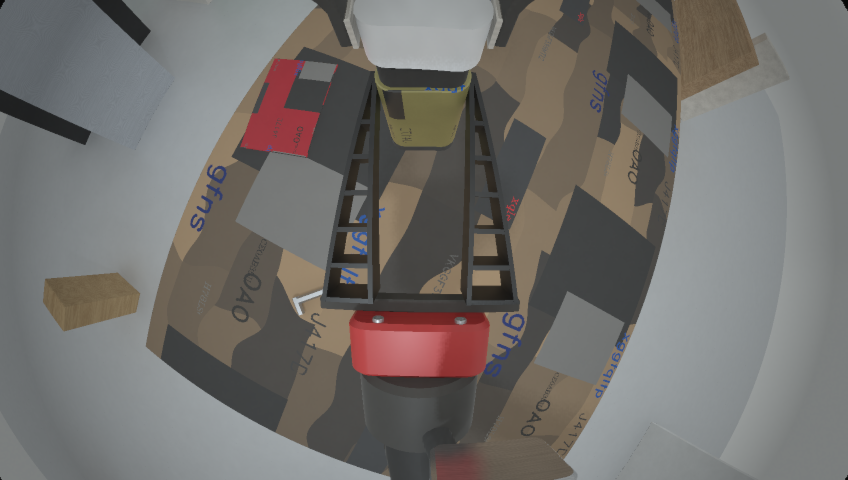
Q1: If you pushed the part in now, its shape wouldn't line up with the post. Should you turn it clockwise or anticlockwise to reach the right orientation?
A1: Turn it anticlockwise.

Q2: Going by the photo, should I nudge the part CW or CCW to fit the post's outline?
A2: Nudge it 3° CCW.

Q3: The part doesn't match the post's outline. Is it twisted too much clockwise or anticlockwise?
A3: clockwise

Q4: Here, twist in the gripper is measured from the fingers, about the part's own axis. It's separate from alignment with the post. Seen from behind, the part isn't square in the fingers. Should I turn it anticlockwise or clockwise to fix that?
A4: anticlockwise

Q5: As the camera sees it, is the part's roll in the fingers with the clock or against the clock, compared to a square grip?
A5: with the clock

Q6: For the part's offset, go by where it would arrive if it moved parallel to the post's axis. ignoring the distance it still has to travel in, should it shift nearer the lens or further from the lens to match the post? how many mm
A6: further from the lens, 2.1 mm

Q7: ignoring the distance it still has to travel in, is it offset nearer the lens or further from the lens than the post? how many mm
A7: nearer the lens, 2.1 mm

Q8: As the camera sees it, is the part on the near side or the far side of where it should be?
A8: the near side
